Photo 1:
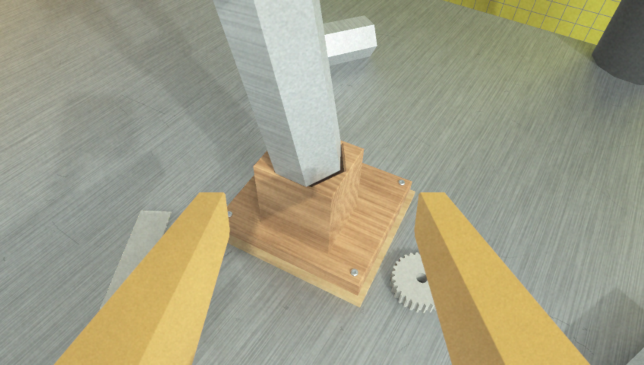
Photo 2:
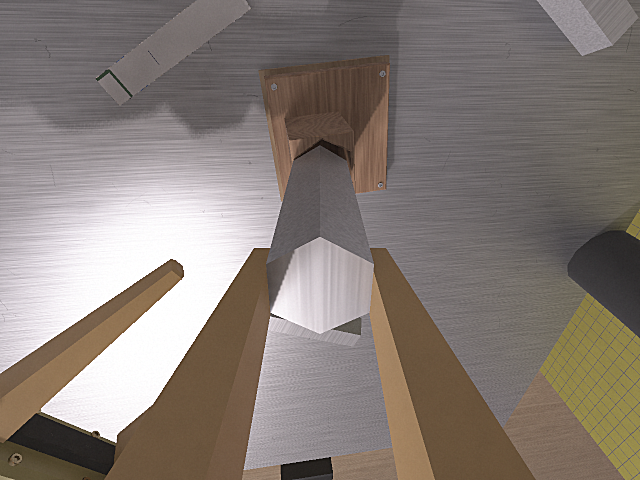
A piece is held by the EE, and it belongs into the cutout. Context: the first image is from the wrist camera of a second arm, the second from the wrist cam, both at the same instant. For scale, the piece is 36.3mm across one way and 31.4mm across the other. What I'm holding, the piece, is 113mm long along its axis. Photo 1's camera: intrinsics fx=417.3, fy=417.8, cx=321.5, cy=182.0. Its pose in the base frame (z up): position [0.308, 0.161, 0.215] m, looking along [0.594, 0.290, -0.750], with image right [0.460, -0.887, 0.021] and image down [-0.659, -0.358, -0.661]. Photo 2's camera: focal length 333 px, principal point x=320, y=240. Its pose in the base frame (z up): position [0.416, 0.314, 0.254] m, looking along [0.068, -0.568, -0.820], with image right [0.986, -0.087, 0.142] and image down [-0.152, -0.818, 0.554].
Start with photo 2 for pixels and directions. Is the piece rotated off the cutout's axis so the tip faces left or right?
Right
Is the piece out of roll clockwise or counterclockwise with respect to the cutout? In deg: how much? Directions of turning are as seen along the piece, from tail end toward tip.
Clockwise, 5 deg
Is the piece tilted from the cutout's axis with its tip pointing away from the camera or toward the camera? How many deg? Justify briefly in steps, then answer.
If it were straight, the piece would be seen about 24° from end-on
It's seen about 17° from end-on
Its tail end leans 24 - 17 = 7° toward the camera, so its tip points away from the camera
Answer: Away, 7 deg
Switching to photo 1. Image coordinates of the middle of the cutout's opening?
x=309, y=156
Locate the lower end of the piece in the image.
x=308, y=157
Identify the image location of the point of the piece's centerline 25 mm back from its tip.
x=299, y=120
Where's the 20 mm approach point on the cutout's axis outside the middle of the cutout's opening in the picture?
x=309, y=126
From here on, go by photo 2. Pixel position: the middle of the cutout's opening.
x=324, y=171
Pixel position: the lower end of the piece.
x=320, y=175
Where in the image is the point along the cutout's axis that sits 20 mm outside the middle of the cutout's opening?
x=330, y=184
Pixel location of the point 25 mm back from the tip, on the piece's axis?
x=320, y=190
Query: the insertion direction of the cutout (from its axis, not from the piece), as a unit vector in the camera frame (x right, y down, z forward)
[-0.14, -0.55, 0.82]
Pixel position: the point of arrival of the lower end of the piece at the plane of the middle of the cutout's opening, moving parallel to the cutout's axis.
x=319, y=173
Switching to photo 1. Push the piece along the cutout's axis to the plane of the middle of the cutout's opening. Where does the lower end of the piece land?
x=308, y=161
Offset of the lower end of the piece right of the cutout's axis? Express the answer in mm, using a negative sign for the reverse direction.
-0.6
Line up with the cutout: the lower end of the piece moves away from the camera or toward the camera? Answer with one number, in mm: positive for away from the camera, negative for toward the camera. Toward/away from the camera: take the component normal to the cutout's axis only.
3.6
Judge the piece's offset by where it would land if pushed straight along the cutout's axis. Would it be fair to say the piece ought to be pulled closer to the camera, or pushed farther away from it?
pushed
